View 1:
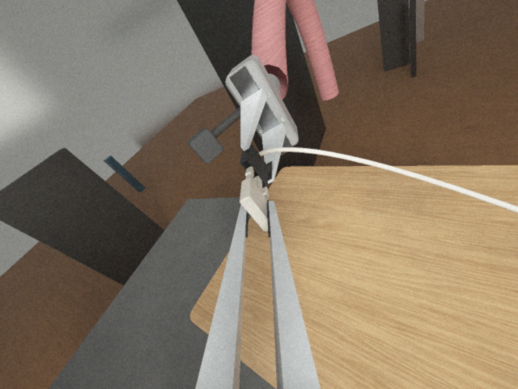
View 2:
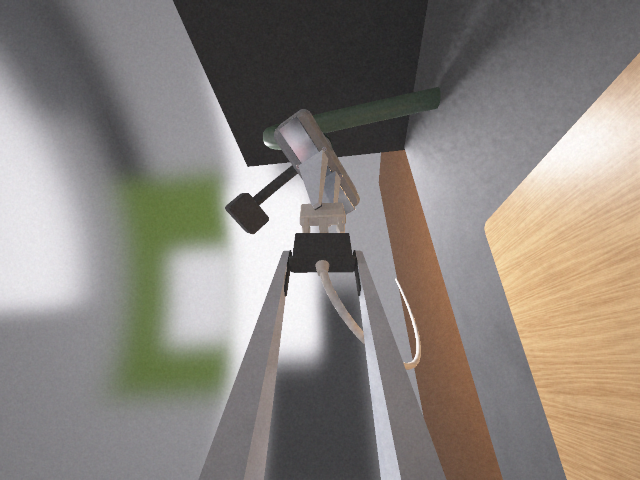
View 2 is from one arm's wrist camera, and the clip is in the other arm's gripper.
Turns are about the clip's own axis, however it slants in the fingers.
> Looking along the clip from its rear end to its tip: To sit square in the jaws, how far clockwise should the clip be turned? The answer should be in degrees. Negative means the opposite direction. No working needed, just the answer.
31

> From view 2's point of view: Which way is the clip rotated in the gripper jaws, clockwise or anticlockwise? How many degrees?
Clockwise, 31°

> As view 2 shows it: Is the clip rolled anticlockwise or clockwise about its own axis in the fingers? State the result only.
Clockwise

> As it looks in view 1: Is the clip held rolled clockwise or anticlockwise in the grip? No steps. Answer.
Anticlockwise
